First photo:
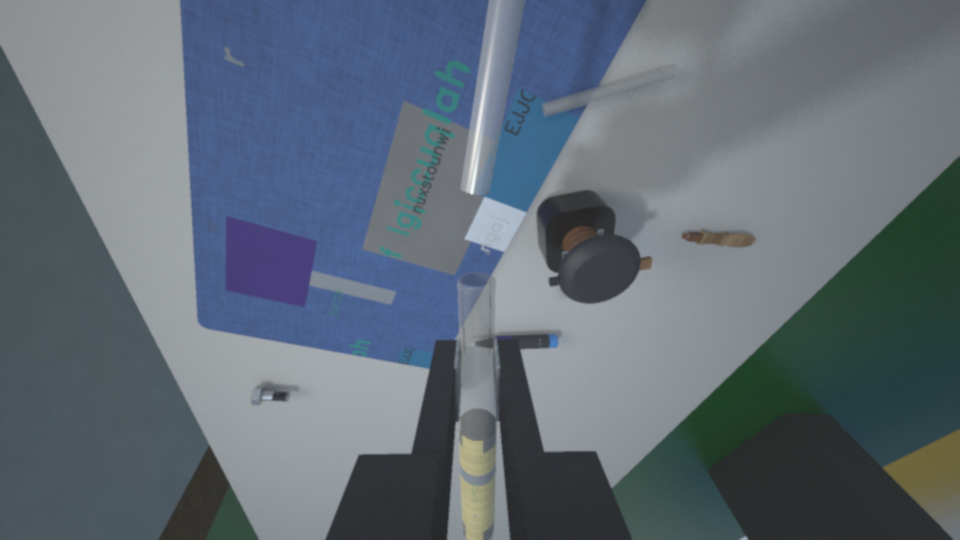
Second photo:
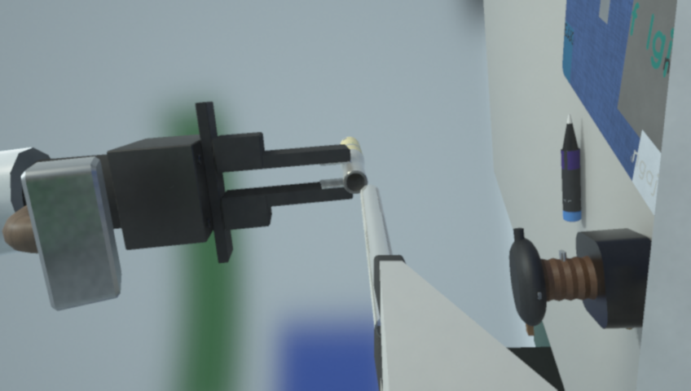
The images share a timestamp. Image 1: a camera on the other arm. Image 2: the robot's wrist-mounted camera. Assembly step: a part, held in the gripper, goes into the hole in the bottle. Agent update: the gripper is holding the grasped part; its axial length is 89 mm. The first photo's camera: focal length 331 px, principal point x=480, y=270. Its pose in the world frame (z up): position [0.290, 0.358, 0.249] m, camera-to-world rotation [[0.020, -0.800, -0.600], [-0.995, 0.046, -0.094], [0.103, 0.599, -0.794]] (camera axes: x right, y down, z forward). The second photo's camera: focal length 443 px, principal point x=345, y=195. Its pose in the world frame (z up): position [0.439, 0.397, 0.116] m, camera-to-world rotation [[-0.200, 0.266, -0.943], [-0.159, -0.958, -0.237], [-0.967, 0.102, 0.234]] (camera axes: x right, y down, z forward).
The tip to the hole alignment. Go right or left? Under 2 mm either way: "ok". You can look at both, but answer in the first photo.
ok

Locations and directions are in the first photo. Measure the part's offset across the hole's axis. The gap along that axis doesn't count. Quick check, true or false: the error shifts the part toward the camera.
False

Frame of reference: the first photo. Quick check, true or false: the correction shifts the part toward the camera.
True

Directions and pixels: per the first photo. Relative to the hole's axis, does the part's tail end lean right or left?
Right

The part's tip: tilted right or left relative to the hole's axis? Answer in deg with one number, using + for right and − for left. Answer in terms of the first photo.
-10
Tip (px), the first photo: x=474, y=191
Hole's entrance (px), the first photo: x=476, y=279
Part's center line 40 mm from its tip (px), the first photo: x=500, y=39
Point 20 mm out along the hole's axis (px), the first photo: x=475, y=220
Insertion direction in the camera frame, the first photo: [0.00, 0.91, 0.42]
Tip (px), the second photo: x=370, y=193
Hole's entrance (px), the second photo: x=355, y=182
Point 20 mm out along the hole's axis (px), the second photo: x=356, y=191
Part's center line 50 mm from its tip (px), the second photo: x=379, y=251
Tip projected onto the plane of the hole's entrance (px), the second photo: x=366, y=180
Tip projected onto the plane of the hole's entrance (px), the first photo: x=475, y=272

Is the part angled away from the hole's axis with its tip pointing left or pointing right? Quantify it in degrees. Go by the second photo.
0 degrees
